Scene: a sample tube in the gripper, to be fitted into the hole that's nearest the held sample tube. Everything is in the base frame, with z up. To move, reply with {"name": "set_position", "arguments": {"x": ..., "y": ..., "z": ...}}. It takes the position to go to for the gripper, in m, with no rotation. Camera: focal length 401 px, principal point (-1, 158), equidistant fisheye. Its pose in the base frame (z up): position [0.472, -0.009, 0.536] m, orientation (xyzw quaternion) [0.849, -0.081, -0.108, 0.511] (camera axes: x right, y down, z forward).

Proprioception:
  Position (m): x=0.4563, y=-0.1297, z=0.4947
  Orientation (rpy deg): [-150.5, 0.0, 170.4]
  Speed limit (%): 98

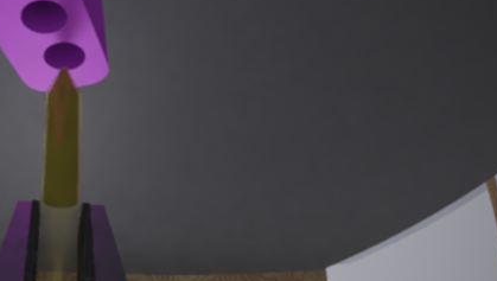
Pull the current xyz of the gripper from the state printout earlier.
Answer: x=0.4563, y=-0.1297, z=0.4947
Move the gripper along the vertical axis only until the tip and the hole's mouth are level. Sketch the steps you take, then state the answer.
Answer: Now at x=0.4563, y=-0.1297, z=0.4947
Move by x=0.0000, y=0.0000, z=-0.0059
x: 0.4563 + 0.0000 = 0.4563
y: -0.1297 + 0.0000 = -0.1297
z: 0.4947 - 0.0059 = 0.4888
Answer: {"name": "set_position", "arguments": {"x": 0.4563, "y": -0.1297, "z": 0.4888}}
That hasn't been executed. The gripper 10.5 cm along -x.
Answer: {"name": "set_position", "arguments": {"x": 0.3513, "y": -0.1297, "z": 0.4947}}
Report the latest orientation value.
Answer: [-150.5, 0.0, 170.4]
